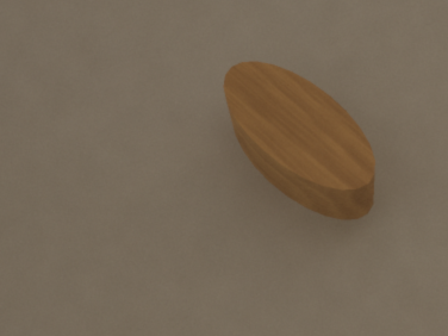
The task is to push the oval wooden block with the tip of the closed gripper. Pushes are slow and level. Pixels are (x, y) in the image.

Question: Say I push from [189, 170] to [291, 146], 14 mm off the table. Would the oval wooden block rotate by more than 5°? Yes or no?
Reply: No

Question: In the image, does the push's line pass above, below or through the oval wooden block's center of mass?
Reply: Through it

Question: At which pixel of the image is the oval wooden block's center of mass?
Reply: [299, 139]

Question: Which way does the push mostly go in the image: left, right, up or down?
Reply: right
